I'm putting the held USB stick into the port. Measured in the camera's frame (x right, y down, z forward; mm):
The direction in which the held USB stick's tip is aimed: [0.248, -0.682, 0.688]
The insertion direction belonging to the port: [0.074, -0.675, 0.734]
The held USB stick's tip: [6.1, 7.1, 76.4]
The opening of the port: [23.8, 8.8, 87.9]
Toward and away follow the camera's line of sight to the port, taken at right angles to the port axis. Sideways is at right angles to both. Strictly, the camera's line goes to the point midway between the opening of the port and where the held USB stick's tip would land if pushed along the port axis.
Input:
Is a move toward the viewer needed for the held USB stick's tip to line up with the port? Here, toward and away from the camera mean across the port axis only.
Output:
no
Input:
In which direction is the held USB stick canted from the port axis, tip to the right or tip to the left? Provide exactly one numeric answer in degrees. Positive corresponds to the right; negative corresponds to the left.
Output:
10
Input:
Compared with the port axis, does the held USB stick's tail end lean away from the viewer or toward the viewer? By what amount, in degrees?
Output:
0°
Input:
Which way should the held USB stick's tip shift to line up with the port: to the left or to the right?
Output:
right
